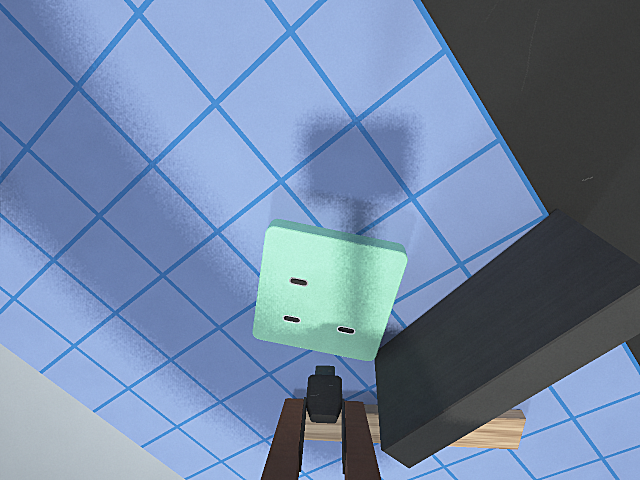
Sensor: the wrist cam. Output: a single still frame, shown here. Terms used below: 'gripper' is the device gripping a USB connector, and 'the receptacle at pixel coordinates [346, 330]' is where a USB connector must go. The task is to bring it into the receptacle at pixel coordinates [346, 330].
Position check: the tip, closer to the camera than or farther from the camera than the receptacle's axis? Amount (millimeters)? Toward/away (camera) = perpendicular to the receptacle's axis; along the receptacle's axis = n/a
Closer, 16.1 mm
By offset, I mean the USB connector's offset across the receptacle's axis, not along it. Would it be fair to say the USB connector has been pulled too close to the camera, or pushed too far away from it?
pulled
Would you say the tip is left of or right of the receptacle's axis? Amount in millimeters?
Left, 8.8 mm
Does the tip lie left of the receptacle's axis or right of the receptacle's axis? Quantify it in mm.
Left, 8.8 mm
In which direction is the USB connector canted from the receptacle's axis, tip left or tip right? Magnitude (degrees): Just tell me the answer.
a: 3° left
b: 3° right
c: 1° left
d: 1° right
a
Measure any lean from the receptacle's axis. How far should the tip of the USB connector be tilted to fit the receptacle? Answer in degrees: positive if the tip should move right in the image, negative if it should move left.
+3°
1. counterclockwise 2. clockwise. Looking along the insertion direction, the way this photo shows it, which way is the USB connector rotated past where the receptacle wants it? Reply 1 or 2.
1
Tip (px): (325, 367)
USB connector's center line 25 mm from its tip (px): (323, 418)
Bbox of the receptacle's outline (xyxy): [338, 326, 354, 333]
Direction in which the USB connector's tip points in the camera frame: [0.04, -0.38, 0.92]
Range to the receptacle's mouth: 20.5 cm
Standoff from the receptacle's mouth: 44.3 mm
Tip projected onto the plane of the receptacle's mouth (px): (331, 304)
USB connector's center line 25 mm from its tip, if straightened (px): (320, 419)
